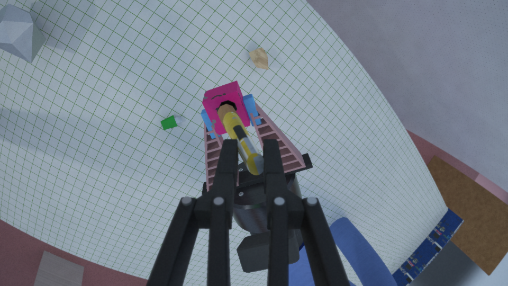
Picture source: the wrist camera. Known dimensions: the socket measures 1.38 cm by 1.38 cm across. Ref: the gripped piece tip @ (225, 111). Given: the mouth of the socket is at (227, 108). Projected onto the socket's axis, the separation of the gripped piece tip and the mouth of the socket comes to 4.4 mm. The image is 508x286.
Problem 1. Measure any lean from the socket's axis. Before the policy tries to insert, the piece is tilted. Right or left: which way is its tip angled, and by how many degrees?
Left, 14 degrees
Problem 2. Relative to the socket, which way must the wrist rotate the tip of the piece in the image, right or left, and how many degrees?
Right, 14 degrees
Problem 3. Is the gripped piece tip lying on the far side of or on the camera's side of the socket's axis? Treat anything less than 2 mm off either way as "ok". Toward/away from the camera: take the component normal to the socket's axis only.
ok
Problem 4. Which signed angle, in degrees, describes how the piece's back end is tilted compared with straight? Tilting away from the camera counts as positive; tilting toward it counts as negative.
-5°
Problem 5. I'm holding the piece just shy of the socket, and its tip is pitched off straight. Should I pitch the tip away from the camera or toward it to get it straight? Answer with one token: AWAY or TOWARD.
TOWARD
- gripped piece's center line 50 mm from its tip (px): (242, 141)
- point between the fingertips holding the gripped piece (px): (250, 150)
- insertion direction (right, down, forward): [-0.06, -0.58, 0.81]
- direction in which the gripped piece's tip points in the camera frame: [-0.32, -0.50, 0.80]
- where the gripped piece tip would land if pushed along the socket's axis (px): (225, 109)
